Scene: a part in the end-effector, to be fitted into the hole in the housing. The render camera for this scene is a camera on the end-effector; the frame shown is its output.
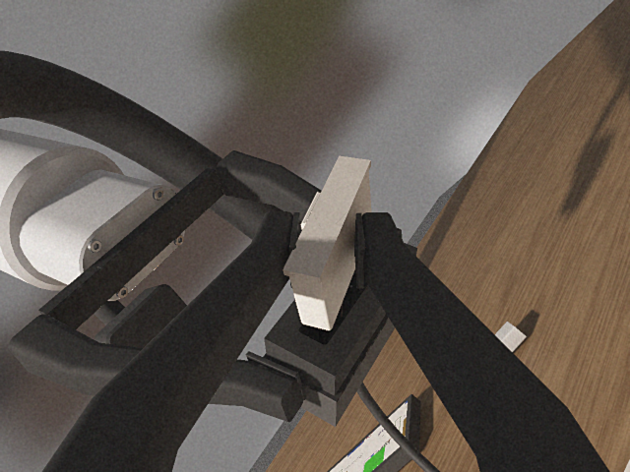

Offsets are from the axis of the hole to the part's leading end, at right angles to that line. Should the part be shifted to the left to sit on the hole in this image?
No
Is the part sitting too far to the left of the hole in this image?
Yes
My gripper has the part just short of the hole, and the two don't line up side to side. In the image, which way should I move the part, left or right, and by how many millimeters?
Right, 2.3 mm
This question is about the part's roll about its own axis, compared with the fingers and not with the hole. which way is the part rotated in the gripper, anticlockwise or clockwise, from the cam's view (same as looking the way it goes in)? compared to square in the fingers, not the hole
clockwise
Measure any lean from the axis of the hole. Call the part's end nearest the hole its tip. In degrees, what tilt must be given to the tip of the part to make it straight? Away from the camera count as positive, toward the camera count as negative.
-3°
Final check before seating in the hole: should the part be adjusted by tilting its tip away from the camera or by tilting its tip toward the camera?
It should be adjusted by tilting its tip 3° toward the camera.
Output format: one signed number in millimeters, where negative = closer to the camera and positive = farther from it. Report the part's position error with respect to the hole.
-1.0
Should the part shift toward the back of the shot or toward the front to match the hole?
Toward the back
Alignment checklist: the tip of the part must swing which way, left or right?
left
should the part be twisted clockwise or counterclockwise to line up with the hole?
clockwise
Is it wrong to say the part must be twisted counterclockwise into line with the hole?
Yes
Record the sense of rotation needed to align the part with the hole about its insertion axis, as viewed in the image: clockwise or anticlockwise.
clockwise
